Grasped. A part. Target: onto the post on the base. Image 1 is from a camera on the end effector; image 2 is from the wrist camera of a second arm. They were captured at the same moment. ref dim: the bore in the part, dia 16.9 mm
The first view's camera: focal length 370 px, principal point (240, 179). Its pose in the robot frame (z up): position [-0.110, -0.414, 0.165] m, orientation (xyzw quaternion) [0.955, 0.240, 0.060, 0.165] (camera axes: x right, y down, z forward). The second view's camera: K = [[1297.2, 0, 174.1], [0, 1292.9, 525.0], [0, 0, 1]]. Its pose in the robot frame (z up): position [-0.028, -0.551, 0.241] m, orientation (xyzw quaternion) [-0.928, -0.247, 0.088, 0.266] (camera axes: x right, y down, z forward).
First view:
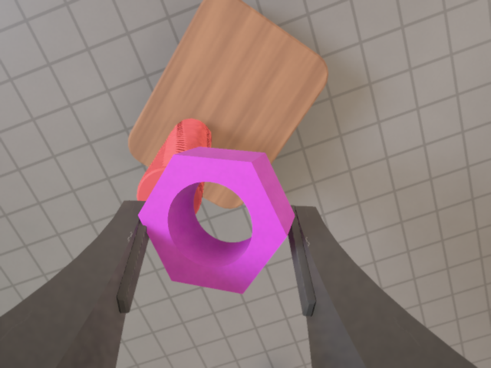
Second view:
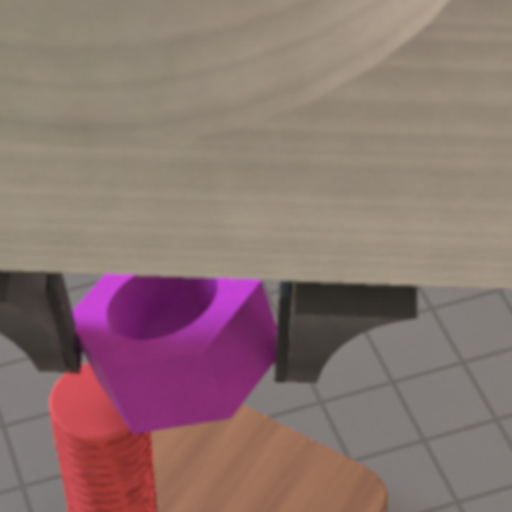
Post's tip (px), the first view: (169, 198)
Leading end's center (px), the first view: (228, 206)
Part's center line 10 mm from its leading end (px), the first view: (214, 219)
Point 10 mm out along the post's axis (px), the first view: (162, 216)
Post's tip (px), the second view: (98, 398)
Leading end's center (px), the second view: (190, 367)
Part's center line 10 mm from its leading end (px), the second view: (169, 317)
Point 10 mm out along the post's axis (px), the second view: (92, 356)
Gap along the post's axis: 6.8 mm
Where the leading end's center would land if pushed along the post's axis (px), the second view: (190, 395)
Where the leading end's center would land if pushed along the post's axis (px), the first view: (228, 194)
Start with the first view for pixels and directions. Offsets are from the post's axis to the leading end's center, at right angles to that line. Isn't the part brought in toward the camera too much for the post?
Yes
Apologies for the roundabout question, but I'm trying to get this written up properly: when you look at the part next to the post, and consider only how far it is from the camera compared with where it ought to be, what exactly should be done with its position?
Move it farther from the camera
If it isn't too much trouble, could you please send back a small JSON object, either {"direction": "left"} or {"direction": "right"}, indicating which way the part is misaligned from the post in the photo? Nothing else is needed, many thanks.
{"direction": "right"}
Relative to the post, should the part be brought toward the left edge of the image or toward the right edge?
It should be brought toward the left edge.
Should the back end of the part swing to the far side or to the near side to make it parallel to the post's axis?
Far side
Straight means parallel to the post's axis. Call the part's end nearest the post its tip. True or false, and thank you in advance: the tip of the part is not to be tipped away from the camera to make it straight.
True
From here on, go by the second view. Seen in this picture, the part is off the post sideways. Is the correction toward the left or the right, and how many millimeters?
Toward the left, 14.3 mm
